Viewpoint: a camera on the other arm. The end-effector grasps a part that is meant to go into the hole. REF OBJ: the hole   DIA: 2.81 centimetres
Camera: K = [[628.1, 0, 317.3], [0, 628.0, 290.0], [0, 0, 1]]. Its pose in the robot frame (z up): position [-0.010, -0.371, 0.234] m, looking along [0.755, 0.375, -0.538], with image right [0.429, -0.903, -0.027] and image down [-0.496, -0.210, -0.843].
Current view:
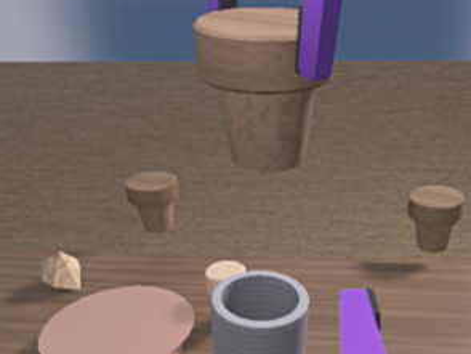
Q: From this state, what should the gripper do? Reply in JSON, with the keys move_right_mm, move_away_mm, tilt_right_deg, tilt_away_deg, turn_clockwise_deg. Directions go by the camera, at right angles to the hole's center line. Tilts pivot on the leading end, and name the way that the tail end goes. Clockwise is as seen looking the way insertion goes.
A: {"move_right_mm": -1.1, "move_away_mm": 1.7, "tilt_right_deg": 3, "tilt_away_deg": -1, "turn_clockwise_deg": 0}

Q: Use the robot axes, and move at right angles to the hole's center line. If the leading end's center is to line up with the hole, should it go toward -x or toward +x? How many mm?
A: 1 mm +x

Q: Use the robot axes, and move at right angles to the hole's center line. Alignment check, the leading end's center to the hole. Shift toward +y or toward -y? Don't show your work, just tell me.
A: +y

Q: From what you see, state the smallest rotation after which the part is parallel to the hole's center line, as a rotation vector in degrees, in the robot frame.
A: [3, 0, 0]

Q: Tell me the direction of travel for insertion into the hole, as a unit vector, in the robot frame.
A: [0.00, 0.11, -0.99]

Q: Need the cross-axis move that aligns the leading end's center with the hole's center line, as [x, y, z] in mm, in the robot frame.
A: [0.9, 1.8, 0.2]

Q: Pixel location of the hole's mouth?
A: [260, 296]

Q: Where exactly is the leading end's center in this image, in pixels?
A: [268, 157]

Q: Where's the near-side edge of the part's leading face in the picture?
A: [267, 172]

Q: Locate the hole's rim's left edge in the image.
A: [221, 295]

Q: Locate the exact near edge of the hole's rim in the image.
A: [259, 321]

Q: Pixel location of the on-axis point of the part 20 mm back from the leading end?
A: [266, 92]

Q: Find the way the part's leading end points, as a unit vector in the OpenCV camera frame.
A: [-0.02, 0.83, 0.56]

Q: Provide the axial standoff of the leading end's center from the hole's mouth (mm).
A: 54

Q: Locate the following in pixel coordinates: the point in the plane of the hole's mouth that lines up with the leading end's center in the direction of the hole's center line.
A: [263, 299]

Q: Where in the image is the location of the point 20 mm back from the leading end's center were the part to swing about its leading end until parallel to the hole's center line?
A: [270, 92]
